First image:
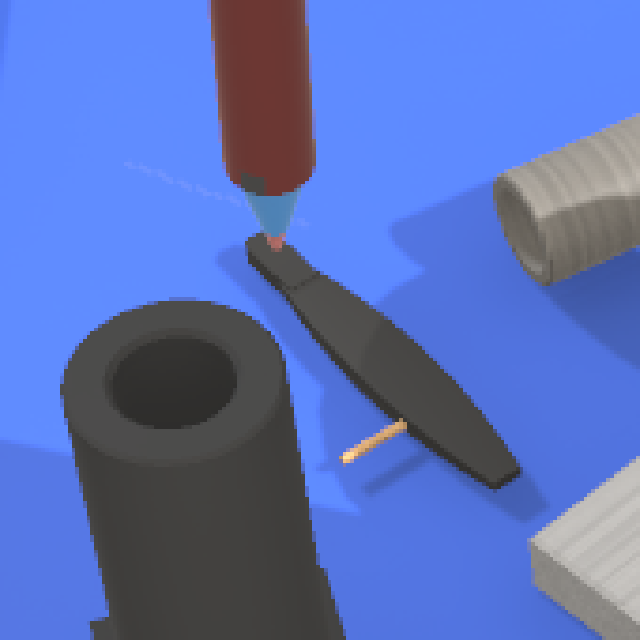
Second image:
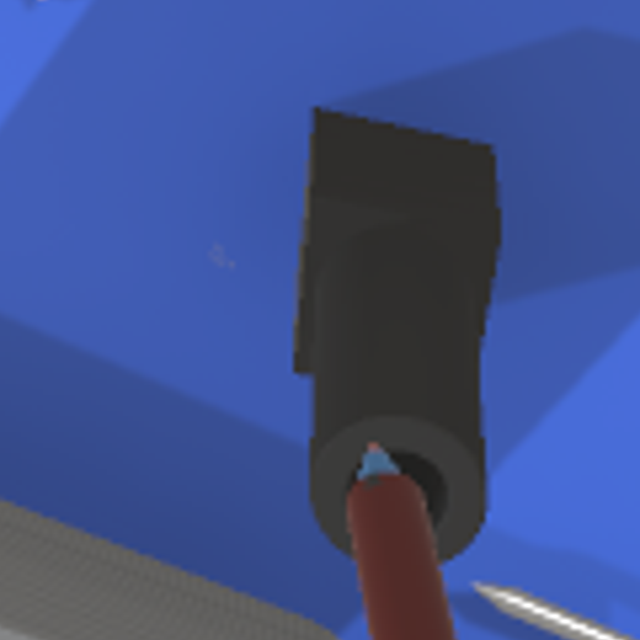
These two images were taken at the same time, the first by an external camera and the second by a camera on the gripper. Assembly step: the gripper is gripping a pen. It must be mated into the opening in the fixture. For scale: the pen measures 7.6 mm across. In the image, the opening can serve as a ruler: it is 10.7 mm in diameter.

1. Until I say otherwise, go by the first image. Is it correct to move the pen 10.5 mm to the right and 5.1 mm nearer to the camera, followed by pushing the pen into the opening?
Not yet. That move goes the wrong way. Tilt the pen's rear end 3 degrees to the left and 6 degrees further from the camera, pivoting on its leading end. Shift the pen 10.5 mm to the left and 5.1 mm nearer to the camera. Then slide it straight in.

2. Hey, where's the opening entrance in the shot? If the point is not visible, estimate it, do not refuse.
[173, 378]

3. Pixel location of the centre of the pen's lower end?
[276, 247]

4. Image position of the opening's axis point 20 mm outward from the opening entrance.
[140, 209]

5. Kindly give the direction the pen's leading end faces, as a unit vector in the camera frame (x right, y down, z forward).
[-0.07, 0.51, 0.86]

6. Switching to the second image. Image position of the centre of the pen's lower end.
[373, 445]

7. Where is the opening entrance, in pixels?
[399, 498]

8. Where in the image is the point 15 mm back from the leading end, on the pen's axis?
[390, 529]

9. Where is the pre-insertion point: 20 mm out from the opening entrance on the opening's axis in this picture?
[402, 611]

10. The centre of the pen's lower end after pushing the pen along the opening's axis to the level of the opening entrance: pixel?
[372, 400]

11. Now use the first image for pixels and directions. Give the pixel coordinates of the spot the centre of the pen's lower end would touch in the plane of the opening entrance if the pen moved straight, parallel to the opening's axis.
[287, 316]

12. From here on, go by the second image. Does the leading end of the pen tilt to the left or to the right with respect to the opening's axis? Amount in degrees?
Left, 6 degrees
